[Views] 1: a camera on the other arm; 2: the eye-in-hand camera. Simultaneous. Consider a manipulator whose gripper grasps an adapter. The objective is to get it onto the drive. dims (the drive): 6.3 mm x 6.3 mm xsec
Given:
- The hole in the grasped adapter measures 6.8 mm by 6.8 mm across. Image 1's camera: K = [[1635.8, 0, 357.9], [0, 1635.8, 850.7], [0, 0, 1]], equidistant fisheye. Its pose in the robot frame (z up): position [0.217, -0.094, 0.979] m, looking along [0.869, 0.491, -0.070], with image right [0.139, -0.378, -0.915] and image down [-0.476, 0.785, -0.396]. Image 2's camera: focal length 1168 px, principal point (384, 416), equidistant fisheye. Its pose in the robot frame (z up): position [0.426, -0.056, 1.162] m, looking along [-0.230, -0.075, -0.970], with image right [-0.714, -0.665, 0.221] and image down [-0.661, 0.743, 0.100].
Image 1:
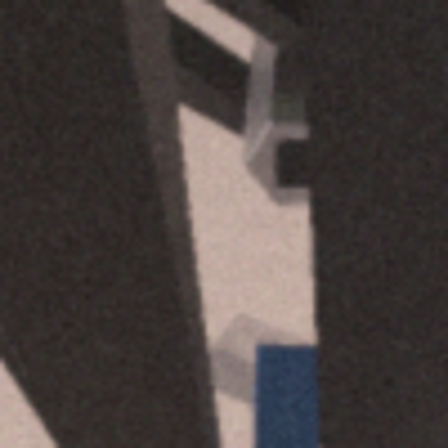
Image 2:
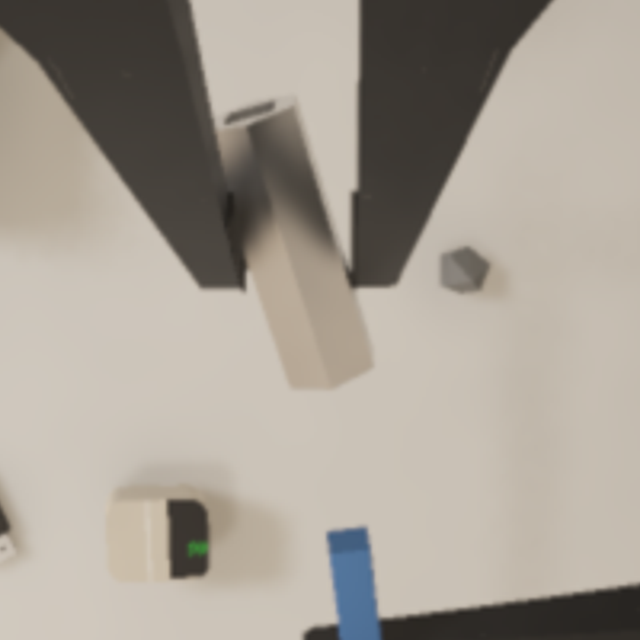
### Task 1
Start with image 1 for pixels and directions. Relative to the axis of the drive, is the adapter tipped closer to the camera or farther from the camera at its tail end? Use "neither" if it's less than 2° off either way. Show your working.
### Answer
Leading end at (304, 164)
10 mm back along its center line: (306, 115)
If it were straight, that would be at (305, 103)
The difference has a component of 11.0 px farther from the camera
At about 6.19 px/mm, that's 11.0 / 6.19 = 1.8 mm
Its tail end leans asin(1.8 / 10) = 10° that way, so its leading end points closer to the camera
So: farther
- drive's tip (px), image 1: (287, 363)
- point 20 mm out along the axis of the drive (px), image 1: (290, 218)
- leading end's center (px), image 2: (332, 369)
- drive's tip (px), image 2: (348, 540)
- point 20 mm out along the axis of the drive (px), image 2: (333, 423)
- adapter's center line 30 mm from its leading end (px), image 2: (268, 169)
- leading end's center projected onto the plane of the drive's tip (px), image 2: (352, 534)
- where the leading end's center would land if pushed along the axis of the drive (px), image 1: (300, 359)

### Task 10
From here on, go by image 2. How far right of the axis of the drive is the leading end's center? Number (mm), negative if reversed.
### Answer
0.7
